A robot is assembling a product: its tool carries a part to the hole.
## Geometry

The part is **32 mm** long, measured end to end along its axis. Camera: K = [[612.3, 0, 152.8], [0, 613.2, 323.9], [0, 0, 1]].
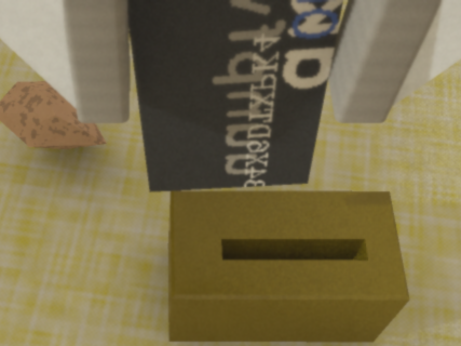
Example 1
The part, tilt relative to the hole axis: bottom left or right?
right

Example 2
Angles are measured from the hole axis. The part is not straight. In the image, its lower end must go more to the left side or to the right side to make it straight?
left

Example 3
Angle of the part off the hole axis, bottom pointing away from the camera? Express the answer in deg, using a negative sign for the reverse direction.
-4

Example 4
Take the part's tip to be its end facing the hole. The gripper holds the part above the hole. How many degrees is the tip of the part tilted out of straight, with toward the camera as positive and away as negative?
+4°

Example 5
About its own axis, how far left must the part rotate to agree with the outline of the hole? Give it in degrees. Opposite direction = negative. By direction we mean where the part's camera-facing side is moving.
0
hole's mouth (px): (294, 249)
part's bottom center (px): (227, 183)
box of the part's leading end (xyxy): [149, 174, 307, 193]
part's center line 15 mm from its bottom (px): (230, 104)
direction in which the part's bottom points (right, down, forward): [0.08, 0.50, 0.86]
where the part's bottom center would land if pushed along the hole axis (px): (215, 248)
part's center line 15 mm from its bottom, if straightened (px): (240, 113)
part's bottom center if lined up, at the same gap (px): (320, 185)
